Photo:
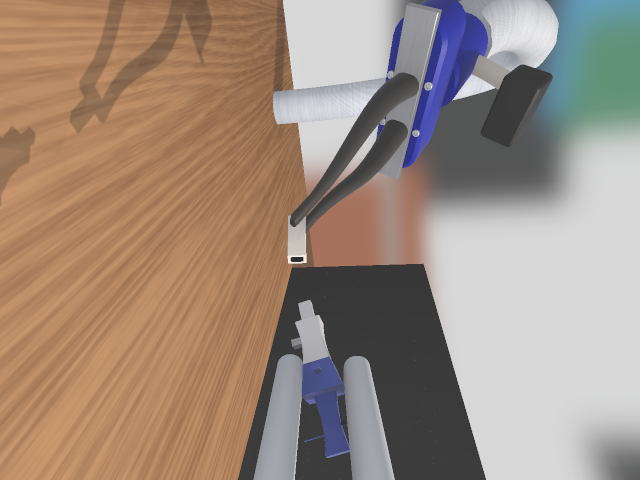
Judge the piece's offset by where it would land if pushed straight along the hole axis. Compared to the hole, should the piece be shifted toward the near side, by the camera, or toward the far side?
Toward the far side, 7.7 mm.

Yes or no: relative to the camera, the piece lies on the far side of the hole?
No

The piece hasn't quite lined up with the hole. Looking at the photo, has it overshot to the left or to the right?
It has overshot to the right.

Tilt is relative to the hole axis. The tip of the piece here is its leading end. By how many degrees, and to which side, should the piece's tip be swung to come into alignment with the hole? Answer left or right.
10 degrees, right
